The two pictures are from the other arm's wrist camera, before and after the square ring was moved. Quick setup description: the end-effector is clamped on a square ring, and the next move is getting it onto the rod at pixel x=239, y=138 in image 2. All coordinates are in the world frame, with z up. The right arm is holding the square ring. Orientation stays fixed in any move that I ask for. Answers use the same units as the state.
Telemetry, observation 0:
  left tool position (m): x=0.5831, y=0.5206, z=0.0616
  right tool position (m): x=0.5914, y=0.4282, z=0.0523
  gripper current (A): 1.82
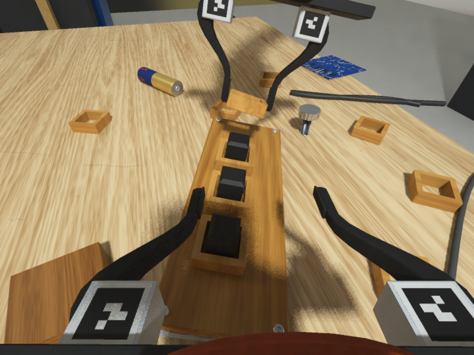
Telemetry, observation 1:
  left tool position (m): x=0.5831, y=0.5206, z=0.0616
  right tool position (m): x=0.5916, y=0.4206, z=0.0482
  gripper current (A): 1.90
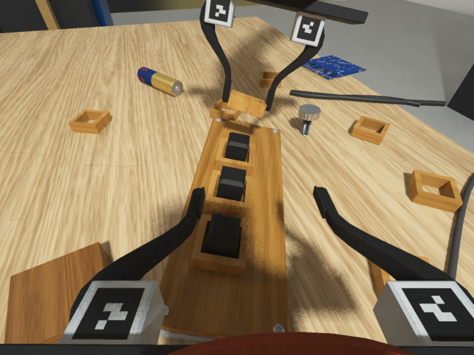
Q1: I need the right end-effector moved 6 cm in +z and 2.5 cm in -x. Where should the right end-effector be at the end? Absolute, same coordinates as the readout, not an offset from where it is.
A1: x=0.5666, y=0.4206, z=0.1082
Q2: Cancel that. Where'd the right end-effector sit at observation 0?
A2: x=0.5914, y=0.4282, z=0.0523
